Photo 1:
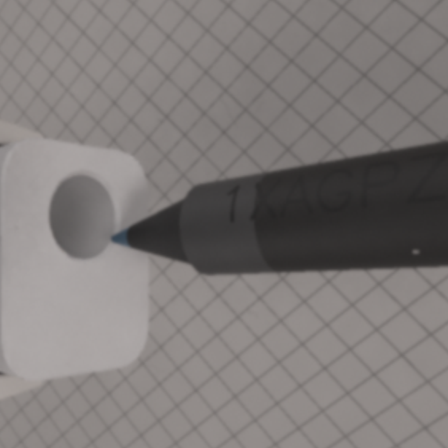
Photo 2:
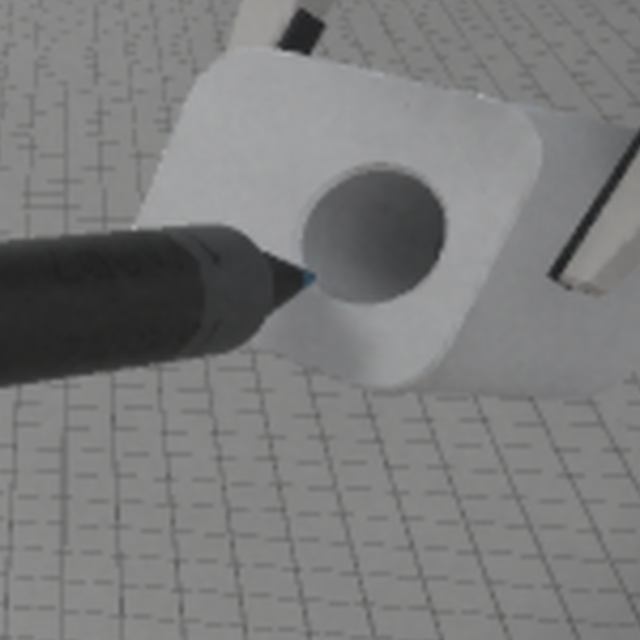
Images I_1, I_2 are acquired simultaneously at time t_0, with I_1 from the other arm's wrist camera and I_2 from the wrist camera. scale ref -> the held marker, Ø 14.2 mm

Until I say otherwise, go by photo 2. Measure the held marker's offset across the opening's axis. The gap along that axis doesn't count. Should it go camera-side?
Yes.
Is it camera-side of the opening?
No.
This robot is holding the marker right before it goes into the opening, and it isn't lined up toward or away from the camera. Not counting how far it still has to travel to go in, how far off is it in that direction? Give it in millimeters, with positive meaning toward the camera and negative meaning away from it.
-5 mm
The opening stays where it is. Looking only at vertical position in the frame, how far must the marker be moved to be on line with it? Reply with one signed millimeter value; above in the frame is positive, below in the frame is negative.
+5 mm
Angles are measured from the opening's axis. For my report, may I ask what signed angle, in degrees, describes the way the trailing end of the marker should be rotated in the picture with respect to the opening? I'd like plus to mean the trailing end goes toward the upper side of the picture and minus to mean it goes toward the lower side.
+7.0°
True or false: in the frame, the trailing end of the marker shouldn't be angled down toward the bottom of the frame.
True
